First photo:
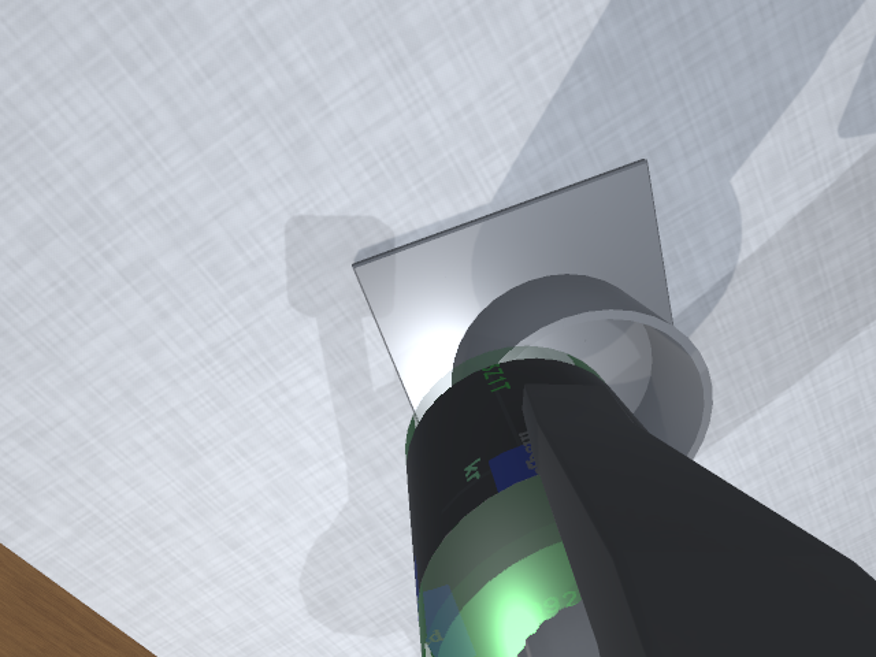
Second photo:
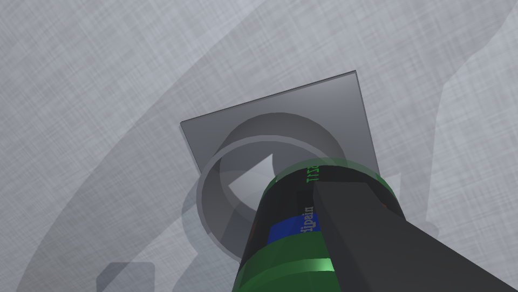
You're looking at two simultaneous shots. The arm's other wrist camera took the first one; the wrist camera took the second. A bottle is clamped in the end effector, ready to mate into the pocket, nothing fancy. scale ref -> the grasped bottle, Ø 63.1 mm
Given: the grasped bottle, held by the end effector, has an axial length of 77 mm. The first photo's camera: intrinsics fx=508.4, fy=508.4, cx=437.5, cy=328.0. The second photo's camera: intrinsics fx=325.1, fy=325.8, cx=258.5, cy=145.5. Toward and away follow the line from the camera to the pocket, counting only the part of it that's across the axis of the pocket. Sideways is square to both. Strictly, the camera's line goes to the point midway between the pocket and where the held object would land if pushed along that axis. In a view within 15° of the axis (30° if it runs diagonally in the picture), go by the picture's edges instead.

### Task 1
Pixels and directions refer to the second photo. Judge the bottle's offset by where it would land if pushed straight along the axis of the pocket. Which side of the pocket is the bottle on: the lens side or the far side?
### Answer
the lens side
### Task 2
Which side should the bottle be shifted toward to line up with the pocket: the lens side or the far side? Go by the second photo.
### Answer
the far side
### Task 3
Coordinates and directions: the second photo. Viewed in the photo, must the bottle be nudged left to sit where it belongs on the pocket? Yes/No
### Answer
Yes
